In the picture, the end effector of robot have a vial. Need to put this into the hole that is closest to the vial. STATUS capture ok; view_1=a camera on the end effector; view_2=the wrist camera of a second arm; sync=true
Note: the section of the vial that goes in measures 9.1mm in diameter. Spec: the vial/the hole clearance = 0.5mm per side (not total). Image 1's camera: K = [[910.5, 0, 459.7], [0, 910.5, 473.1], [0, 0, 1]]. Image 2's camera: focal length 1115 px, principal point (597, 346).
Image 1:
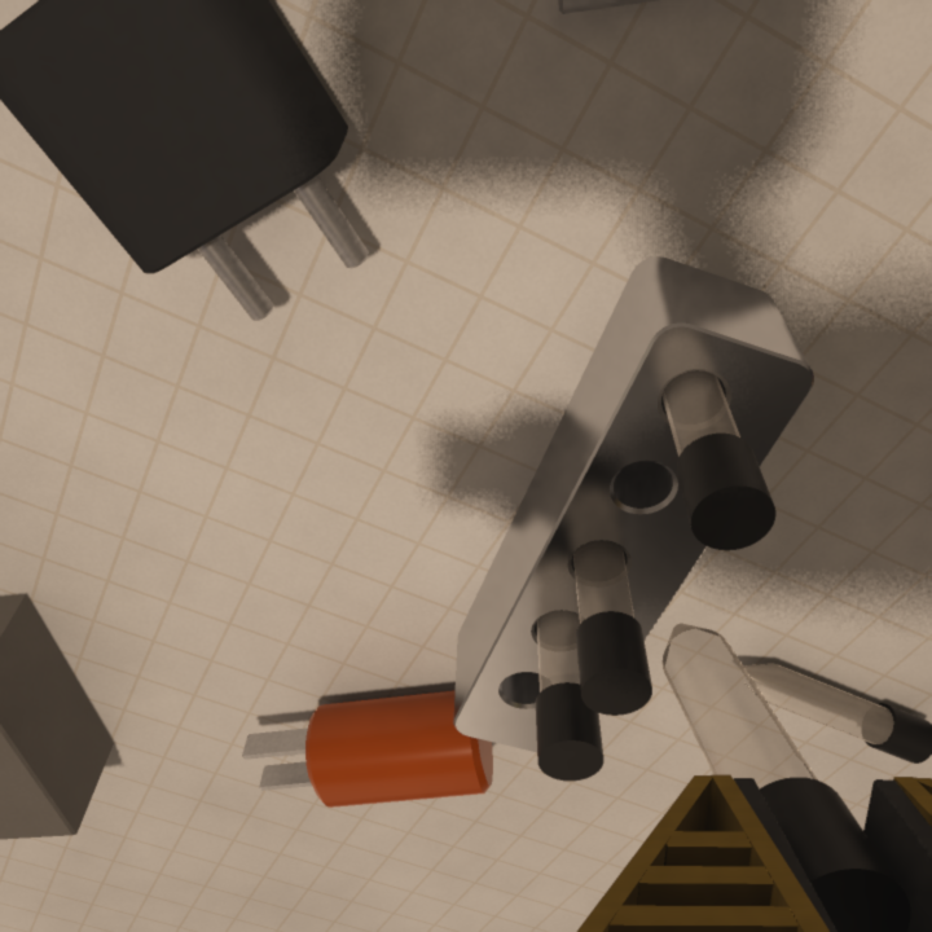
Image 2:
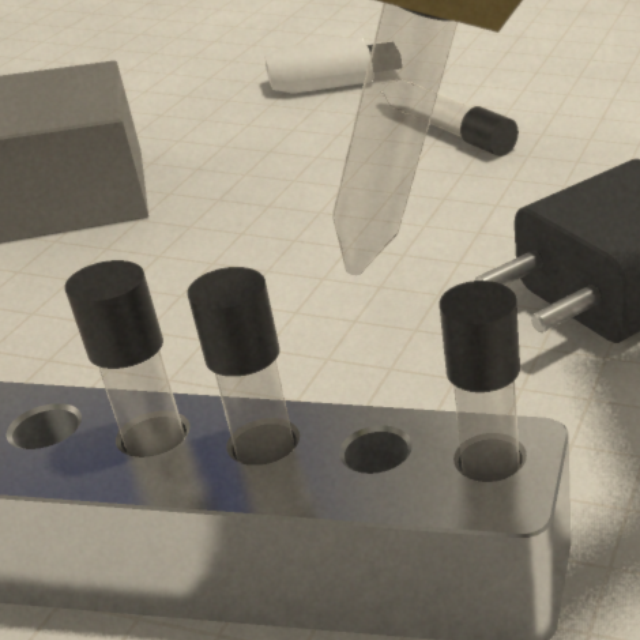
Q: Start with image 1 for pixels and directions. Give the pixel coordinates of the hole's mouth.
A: (643, 487)

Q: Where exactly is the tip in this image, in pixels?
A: (680, 630)

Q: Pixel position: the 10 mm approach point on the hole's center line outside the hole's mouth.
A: (651, 525)

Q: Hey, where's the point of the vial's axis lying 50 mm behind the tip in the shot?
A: (832, 900)

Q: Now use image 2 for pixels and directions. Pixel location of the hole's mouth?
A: (375, 448)

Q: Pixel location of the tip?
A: (353, 270)

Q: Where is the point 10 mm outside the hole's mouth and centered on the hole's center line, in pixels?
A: (367, 399)

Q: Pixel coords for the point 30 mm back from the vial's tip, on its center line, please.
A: (403, 77)

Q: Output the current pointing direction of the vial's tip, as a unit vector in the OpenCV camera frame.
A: [-0.33, 0.77, 0.55]

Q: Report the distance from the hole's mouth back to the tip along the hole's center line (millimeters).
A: 33.7 mm

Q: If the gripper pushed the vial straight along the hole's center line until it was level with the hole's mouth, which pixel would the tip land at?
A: (381, 450)

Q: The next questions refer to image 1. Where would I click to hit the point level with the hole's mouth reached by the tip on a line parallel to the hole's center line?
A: (648, 483)

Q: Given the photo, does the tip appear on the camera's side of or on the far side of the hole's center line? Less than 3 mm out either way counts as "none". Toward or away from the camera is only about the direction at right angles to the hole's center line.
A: none

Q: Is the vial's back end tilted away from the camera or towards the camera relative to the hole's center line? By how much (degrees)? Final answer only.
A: towards, 17°

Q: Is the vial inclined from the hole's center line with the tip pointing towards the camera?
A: no

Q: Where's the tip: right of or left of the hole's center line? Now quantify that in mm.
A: right, 0.9 mm

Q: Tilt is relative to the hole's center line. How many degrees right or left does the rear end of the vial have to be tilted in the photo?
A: 9° left.

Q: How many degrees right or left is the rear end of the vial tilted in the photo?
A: 9° right.

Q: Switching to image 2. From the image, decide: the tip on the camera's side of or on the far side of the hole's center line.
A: camera's side

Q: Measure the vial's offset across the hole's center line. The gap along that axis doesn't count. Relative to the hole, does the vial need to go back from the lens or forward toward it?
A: Back from the lens, 0.7 mm.
